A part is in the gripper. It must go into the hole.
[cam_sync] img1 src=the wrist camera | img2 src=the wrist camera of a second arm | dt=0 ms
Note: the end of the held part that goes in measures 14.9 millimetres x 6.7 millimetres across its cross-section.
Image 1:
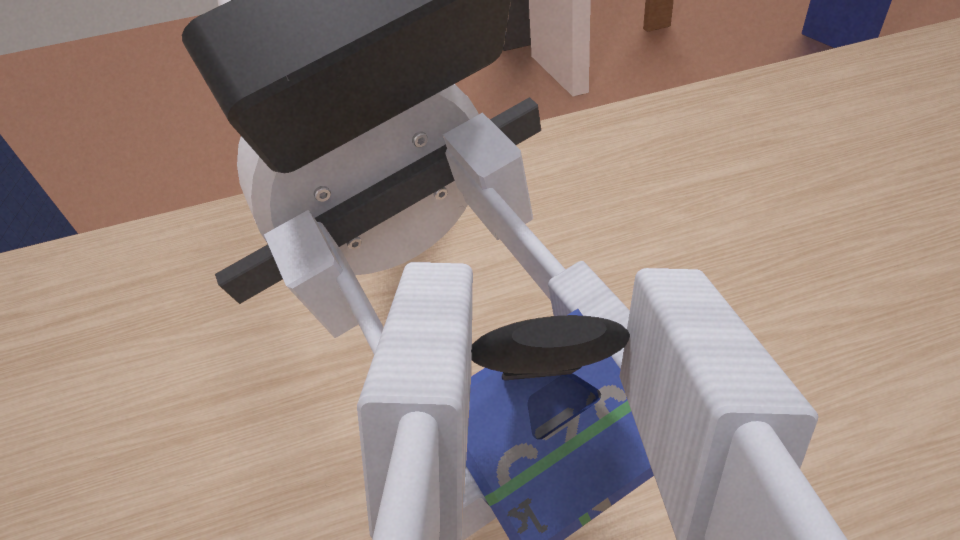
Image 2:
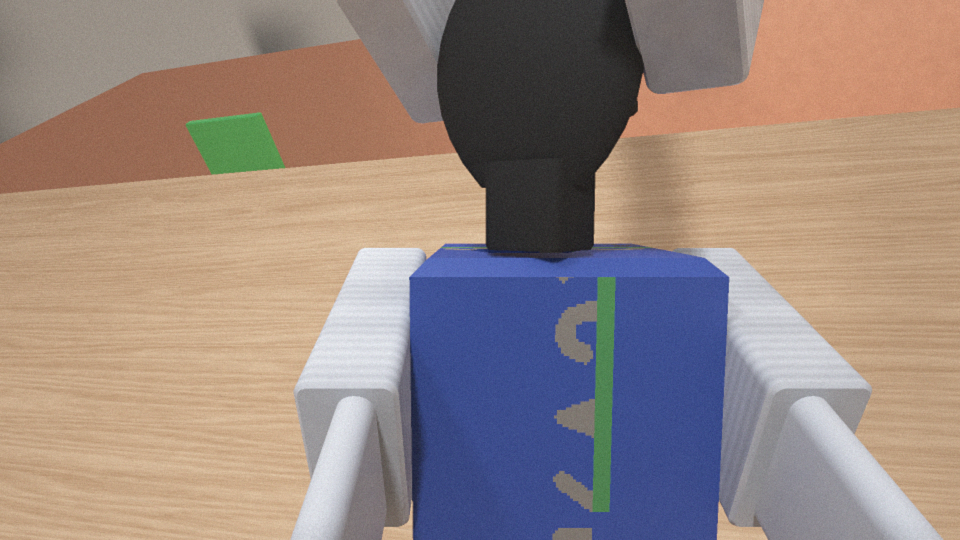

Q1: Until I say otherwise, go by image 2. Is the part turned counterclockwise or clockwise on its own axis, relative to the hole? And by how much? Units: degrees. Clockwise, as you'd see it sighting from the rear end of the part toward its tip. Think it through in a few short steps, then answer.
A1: Across its tip, its midline runs from (481, 248) to (583, 251)
Matched to the hole, that would run from (476, 249) to (584, 249)
So it's rolled about 27° clockwise
Answer: 27 deg clockwise
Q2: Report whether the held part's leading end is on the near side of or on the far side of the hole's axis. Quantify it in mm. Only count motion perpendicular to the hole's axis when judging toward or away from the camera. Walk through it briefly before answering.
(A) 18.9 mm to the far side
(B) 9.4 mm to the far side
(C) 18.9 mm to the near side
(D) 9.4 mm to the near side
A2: Tip at (530, 249), hole at (526, 251)
Gap along the axis ≈ 0.8 mm
Pushed straight in, it lands at (530, 256)
Its miss has a component of 5.0 px to the near side
Scale that way ≈ 0.53 px/mm
Offset = 5.0 / 0.53 = 9.4 mm
Answer: D
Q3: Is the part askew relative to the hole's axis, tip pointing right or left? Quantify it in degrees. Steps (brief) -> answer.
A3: Tip at (530, 249)
20 mm back along its center line: (531, 88)
If it were straight, that would be at (531, 88)
The difference has a component of 0.0 px right
At about 8.12 px/mm, that's 0.0 / 8.12 = 0.0 mm
Its rear end leans asin(0.0 / 20) = 0° that way
Answer: 0 deg
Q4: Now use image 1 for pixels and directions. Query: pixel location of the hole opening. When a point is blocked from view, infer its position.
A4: (559, 401)
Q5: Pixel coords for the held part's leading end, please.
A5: (535, 361)
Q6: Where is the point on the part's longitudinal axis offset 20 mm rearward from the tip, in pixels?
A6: (546, 348)
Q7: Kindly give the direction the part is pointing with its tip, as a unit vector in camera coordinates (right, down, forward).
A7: [0.01, 0.28, 0.96]
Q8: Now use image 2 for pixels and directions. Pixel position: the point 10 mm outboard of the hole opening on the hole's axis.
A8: (527, 181)
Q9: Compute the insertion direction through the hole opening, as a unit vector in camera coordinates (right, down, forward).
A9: [0.00, 0.99, 0.10]
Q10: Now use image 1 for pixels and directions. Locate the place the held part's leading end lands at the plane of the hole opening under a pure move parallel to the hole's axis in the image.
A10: (535, 361)
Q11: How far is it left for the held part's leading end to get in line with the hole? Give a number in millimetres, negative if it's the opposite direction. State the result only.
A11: -4.8
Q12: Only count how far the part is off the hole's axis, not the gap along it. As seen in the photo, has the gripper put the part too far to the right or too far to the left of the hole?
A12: It has put it too far to the left.
